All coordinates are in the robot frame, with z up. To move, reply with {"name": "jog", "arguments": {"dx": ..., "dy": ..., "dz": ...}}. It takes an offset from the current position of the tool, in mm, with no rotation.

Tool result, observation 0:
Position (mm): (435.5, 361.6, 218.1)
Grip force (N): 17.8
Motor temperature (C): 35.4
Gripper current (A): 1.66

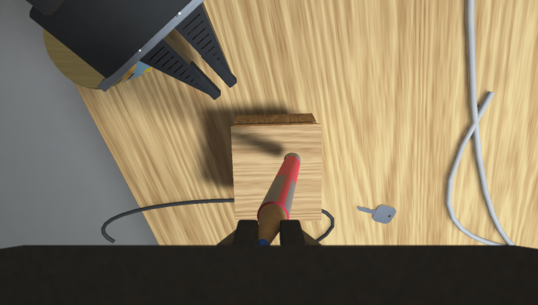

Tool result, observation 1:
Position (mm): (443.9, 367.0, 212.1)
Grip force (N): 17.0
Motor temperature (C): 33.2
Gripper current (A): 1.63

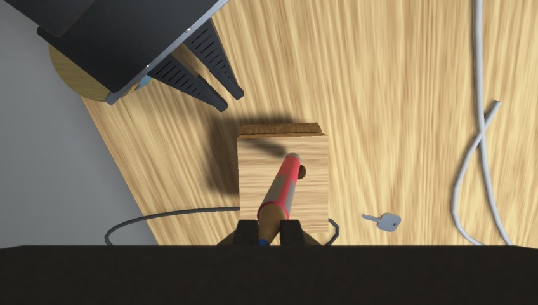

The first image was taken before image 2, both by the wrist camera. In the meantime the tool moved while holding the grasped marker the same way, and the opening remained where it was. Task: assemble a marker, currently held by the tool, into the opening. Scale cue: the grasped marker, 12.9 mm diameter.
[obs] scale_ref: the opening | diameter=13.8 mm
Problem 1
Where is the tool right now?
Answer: (443.9, 367.0, 212.1)
